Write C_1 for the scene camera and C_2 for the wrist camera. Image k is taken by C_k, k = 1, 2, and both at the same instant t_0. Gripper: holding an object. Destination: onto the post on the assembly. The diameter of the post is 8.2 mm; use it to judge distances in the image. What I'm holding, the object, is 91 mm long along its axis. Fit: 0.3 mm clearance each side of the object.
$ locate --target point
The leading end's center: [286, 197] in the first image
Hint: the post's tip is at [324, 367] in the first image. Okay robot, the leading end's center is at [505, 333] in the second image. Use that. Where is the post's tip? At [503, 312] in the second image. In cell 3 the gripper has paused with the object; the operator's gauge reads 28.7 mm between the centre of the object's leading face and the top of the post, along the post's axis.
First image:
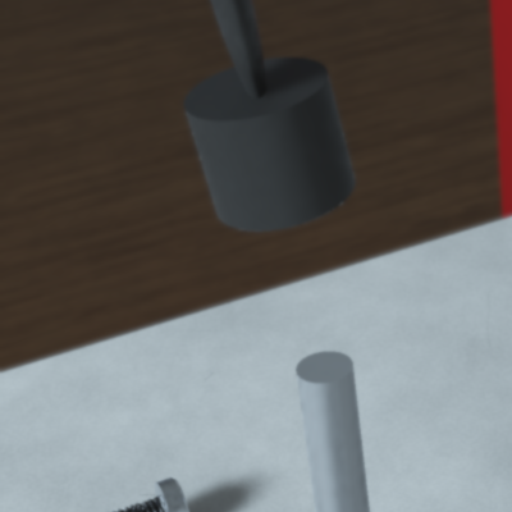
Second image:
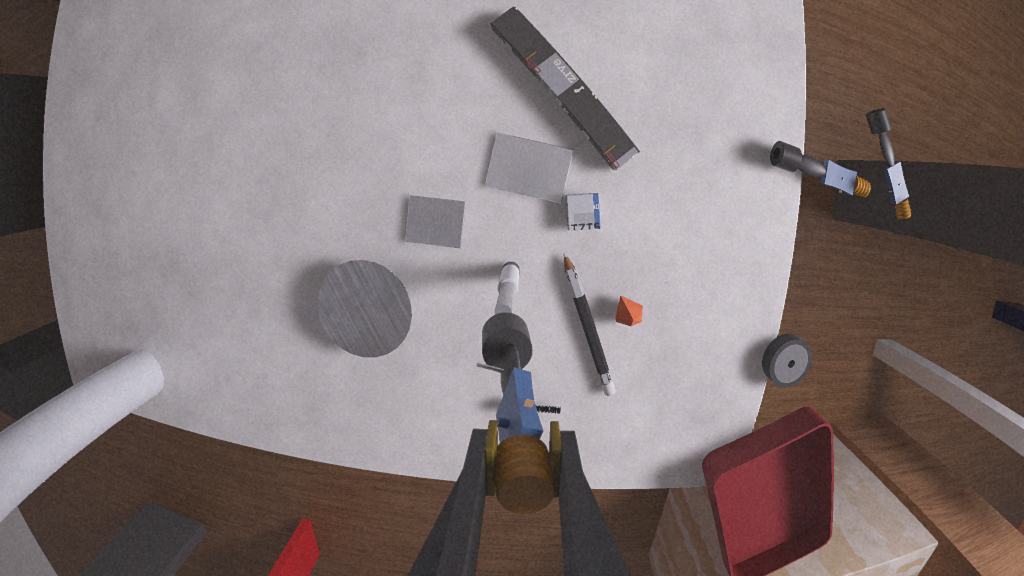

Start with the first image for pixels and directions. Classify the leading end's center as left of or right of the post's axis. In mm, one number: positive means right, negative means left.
-2.2

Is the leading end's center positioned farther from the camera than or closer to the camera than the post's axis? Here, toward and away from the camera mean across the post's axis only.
closer

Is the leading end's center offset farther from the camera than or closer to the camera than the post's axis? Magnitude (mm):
closer, 0.9 mm

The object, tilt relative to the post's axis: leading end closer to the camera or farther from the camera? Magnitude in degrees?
closer, 2°

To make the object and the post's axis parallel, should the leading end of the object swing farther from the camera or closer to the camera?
farther
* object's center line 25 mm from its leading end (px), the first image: [238, 25]
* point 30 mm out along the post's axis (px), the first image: [301, 183]
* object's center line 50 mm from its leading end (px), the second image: [513, 401]
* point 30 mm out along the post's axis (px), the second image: [499, 334]
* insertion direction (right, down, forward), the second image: [0.03, -0.24, 0.97]
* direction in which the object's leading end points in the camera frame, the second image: [-0.07, -0.32, 0.94]
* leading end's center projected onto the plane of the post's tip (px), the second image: [508, 312]
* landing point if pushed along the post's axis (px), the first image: [309, 372]

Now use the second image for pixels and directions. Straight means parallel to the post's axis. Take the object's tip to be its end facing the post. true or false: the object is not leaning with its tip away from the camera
true

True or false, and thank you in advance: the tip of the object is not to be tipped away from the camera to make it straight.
False

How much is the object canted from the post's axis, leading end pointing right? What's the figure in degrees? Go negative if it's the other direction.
-7
